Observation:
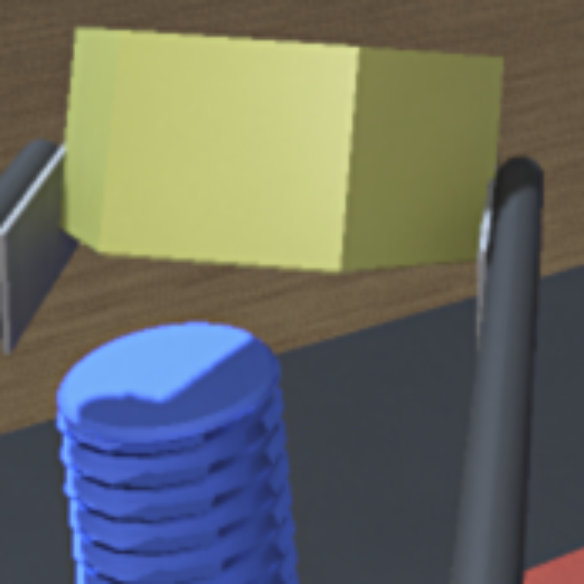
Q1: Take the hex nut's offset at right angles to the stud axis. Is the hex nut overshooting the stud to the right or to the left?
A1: right
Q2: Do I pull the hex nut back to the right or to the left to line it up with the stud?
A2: left
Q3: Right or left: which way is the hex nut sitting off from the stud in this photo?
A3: right
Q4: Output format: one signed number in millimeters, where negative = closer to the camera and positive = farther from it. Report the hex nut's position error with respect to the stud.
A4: -9.6
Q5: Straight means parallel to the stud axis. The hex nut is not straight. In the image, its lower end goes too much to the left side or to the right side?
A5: left
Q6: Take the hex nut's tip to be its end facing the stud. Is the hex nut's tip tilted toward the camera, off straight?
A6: Yes.
